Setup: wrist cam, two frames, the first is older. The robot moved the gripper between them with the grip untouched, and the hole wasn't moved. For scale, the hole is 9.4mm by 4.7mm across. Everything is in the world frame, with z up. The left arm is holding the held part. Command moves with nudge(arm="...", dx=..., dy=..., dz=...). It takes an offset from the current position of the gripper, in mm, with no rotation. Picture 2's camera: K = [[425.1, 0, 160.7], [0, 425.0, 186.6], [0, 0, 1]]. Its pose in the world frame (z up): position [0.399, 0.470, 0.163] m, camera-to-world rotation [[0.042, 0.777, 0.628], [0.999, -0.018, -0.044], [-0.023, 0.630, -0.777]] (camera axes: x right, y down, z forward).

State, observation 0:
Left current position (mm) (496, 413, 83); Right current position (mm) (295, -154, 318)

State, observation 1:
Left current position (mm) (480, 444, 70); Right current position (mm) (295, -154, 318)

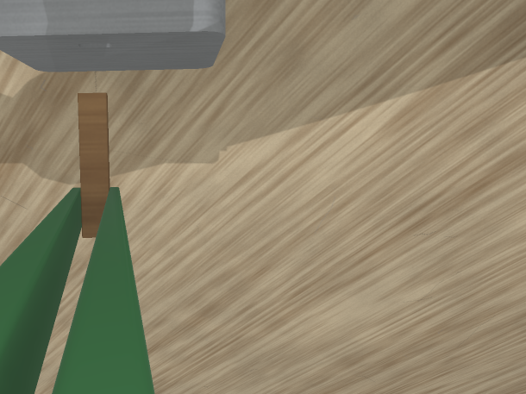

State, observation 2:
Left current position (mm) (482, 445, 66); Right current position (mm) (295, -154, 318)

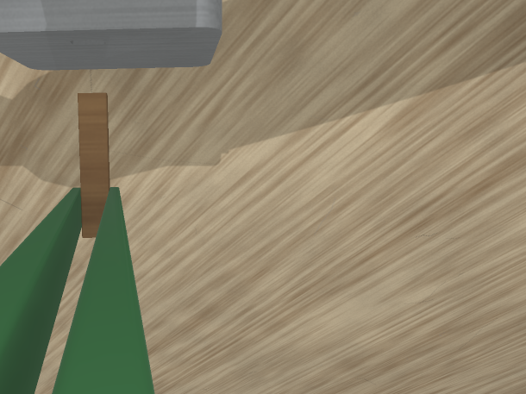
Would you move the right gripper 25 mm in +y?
nudge(arm="right", dx=0, dy=25, dz=0)
